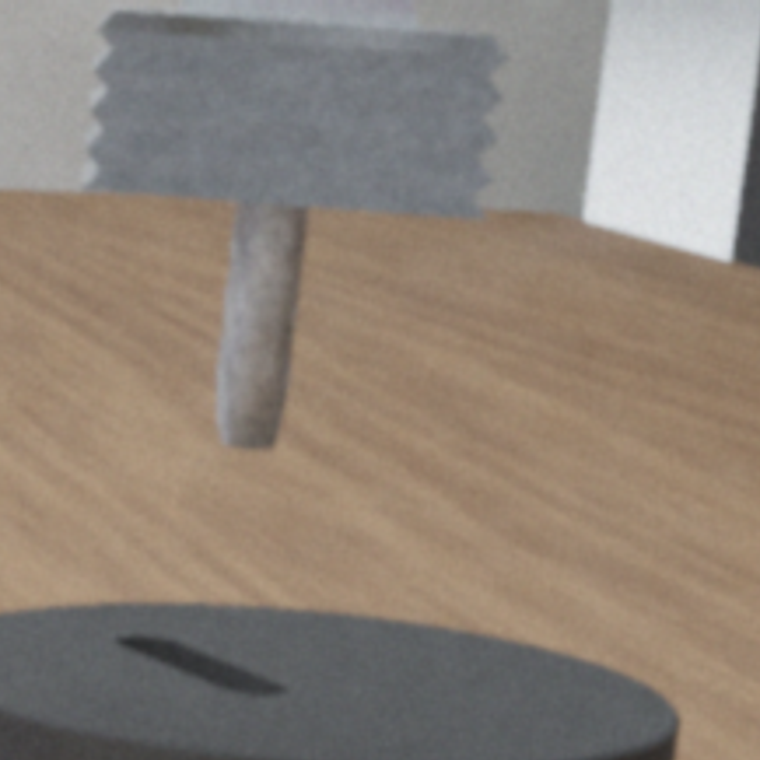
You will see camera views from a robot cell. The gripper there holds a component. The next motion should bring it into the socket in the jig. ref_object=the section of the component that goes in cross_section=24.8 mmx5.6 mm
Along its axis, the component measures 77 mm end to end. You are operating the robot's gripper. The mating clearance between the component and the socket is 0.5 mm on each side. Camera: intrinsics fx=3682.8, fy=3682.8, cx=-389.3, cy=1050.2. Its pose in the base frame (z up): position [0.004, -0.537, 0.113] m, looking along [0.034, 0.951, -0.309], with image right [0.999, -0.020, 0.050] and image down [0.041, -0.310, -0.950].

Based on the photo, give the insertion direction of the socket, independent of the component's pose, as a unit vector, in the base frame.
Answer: [0.00, 0.00, -1.00]
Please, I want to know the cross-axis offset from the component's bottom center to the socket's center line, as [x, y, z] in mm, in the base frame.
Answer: [-1.9, 1.2, 0.0]
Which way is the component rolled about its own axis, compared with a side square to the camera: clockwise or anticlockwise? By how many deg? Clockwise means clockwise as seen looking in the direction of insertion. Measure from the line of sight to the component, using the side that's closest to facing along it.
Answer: Anticlockwise, 3 deg
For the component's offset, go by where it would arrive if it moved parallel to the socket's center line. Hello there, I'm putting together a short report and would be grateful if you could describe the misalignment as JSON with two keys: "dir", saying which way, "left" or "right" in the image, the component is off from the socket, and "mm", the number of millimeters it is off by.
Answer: {"dir": "right", "mm": 2}
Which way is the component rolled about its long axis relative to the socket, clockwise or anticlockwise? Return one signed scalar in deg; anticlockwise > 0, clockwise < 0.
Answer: -29
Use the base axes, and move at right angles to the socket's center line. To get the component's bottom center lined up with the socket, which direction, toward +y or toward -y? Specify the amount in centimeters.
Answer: +y, 0.1 cm
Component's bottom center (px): x=245, y=435
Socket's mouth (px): x=199, y=664
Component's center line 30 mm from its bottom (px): x=283, y=99
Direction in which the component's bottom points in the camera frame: [-0.07, 0.96, 0.29]
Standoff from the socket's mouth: 2.2 cm
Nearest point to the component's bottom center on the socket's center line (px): x=222, y=432
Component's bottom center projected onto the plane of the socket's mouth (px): x=221, y=668
